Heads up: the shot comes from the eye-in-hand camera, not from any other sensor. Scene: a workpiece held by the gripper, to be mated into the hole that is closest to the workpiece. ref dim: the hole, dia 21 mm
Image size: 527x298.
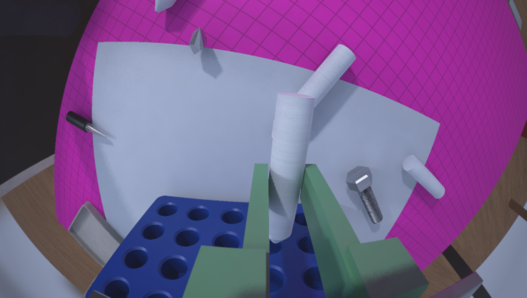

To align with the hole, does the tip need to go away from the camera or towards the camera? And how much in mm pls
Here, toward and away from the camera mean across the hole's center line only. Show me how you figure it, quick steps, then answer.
Tip at (275, 241), hole at (269, 243)
Gap along the axis ≈ 10.9 mm
Pushed straight in, it lands at (274, 250)
Its miss has a component of 6.9 px towards the camera
Scale that way ≈ 0.89 px/mm
Offset = 6.9 / 0.89 = 7.8 mm
So: 7.8 mm away
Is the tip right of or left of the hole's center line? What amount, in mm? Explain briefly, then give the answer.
Tip at (275, 241), hole at (269, 243)
Gap along the axis ≈ 10.9 mm
Pushed straight in, it lands at (274, 250)
Its miss has a component of 6.2 px right
Scale that way ≈ 1.26 px/mm
Offset = 6.2 / 1.26 = 4.9 mm
So: 4.9 mm right
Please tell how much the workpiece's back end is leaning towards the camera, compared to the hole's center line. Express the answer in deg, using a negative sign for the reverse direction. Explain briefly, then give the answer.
If it were straight, the workpiece would be seen about 45° from end-on
It's seen about 43° from end-on
Its back end leans 45 - 43 = 2° towards the camera, so its tip points away from the camera
So: 2
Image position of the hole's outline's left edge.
(256, 242)
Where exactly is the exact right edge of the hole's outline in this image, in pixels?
(282, 244)
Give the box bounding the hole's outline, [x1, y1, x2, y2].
[256, 234, 281, 252]
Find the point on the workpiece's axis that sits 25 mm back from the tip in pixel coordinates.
(279, 216)
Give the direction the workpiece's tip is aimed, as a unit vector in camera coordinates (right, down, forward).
[-0.08, 0.93, 0.36]
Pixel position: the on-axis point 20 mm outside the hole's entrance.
(270, 225)
